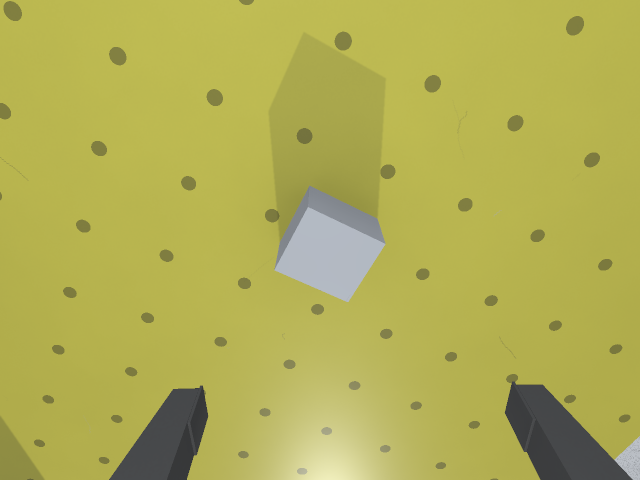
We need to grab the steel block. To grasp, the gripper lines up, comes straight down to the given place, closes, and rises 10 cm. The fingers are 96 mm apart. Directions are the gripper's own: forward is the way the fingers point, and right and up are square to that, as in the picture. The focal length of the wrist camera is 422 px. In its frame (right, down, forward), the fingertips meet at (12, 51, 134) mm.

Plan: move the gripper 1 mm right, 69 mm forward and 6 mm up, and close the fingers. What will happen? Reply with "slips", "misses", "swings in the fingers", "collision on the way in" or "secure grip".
slips
